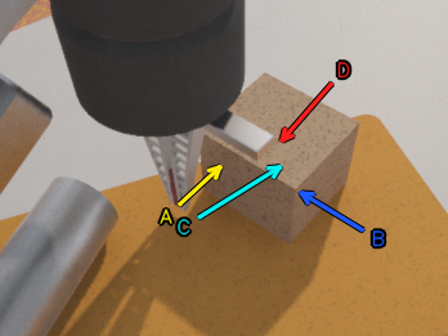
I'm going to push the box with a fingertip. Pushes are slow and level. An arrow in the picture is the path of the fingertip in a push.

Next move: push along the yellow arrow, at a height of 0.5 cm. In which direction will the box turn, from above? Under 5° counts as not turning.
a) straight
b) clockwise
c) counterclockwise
b
